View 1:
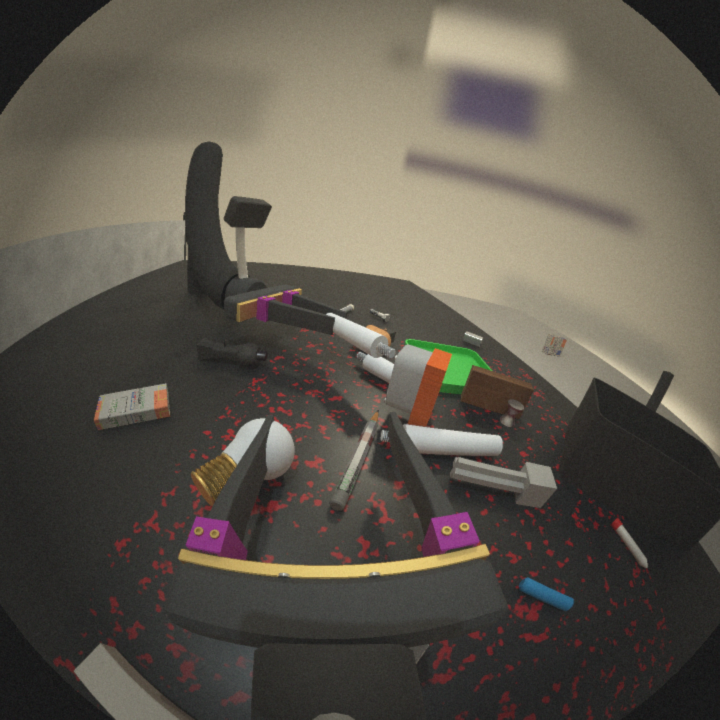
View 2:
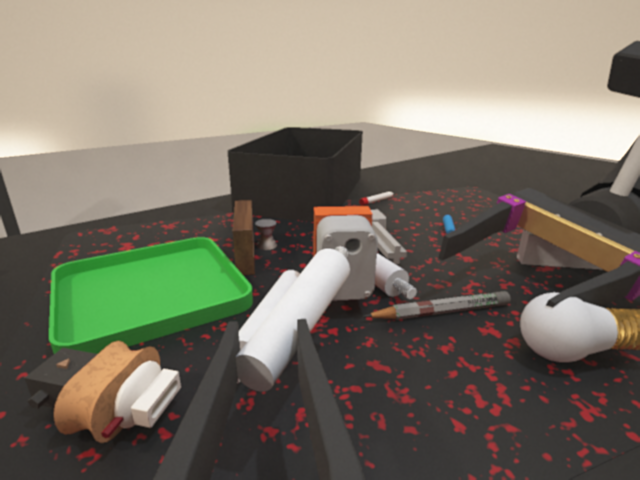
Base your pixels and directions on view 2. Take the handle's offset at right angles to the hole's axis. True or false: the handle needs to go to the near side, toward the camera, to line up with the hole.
False
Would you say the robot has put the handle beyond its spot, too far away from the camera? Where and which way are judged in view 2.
No
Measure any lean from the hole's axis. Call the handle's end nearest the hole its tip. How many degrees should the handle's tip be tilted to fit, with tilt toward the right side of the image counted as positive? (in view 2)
-27°
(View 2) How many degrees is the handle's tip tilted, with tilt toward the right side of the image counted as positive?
27°
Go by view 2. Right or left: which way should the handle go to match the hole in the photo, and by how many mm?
Right, 9.1 mm
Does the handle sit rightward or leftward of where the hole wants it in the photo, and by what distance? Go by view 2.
Leftward, 9.1 mm
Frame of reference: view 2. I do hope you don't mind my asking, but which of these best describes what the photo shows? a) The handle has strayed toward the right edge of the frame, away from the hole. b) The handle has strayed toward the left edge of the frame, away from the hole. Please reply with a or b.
b
